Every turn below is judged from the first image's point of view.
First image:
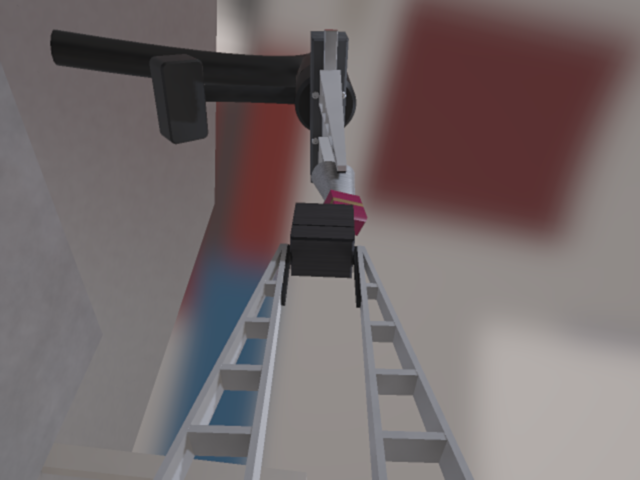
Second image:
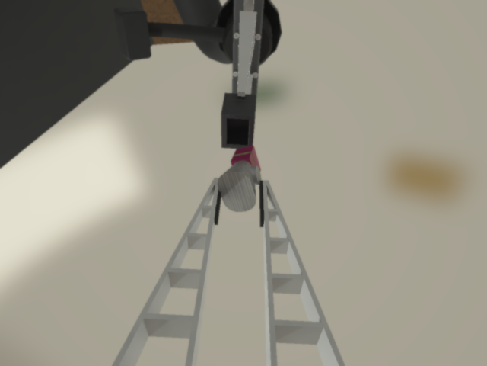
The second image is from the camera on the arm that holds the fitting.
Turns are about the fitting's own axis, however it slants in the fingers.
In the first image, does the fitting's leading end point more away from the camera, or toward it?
toward
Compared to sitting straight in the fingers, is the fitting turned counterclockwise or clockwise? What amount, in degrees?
19 degrees clockwise
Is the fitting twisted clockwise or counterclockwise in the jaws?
clockwise
